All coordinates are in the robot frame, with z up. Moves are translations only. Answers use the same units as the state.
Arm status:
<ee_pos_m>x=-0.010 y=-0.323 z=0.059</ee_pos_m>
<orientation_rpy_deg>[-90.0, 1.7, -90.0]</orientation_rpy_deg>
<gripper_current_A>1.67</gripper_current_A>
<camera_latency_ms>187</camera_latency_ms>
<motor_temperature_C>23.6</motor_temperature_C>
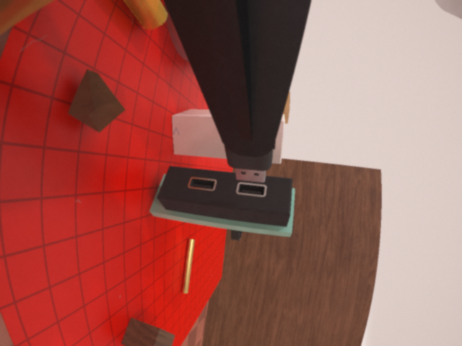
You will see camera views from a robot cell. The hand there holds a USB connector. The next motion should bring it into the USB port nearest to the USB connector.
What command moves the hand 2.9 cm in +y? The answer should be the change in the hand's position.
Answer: x=0.000 y=0.029 z=0.000
